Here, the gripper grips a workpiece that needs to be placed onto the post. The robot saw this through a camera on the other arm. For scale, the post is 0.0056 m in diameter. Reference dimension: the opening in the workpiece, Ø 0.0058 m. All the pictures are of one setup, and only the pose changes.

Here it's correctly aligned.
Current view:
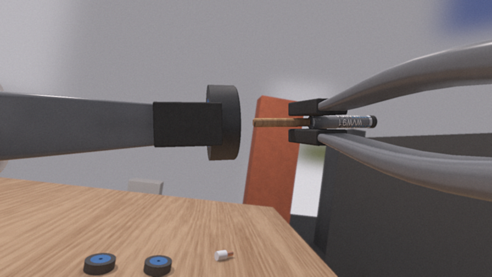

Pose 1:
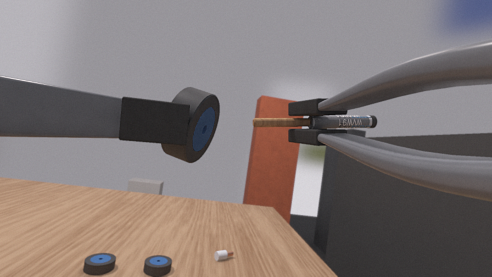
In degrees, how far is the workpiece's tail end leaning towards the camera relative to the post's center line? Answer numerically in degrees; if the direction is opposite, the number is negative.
-26
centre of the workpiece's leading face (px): [204, 129]
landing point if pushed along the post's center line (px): [251, 129]
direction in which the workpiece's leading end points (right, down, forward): [0.92, 0.33, -0.19]

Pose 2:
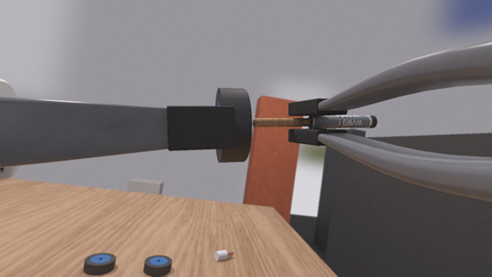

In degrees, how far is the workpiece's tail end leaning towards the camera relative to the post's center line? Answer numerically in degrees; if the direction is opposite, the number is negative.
0
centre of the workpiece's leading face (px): [243, 125]
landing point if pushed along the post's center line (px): [253, 125]
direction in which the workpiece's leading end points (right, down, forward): [0.97, -0.01, 0.23]

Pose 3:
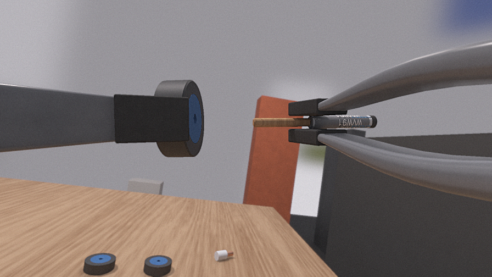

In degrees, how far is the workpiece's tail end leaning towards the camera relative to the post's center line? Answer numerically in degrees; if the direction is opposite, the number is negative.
-18
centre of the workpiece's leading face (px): [195, 118]
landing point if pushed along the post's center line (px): [253, 118]
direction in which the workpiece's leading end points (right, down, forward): [1.00, -0.01, -0.08]

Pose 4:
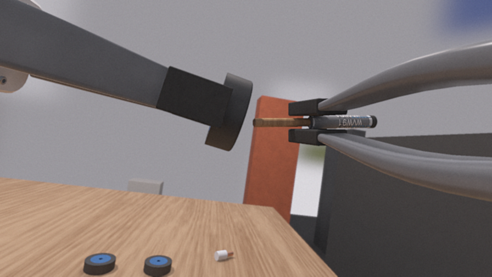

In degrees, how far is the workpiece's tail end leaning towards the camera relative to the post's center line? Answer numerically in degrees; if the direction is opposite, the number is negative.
-4
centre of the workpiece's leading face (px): [240, 116]
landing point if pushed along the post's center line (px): [253, 116]
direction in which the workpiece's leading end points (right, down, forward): [0.94, 0.30, 0.18]

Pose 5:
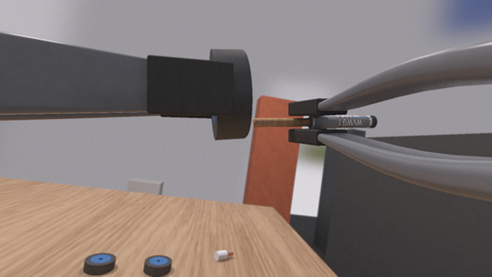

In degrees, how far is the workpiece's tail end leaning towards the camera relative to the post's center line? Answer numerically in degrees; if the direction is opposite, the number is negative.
-1
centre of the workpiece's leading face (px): [243, 95]
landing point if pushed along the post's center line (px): [264, 95]
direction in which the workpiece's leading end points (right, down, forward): [0.98, -0.06, 0.21]

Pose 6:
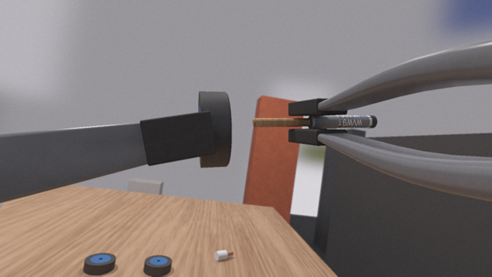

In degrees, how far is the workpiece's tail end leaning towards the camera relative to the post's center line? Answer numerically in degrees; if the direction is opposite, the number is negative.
0
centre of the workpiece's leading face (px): [226, 129]
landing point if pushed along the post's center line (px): [253, 129]
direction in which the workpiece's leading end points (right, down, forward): [0.97, -0.02, 0.23]

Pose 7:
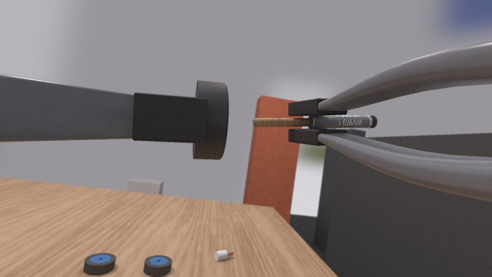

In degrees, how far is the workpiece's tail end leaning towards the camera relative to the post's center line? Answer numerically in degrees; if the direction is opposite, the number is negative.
1
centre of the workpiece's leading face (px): [222, 121]
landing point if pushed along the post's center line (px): [254, 121]
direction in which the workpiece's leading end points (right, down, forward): [0.97, 0.05, 0.25]
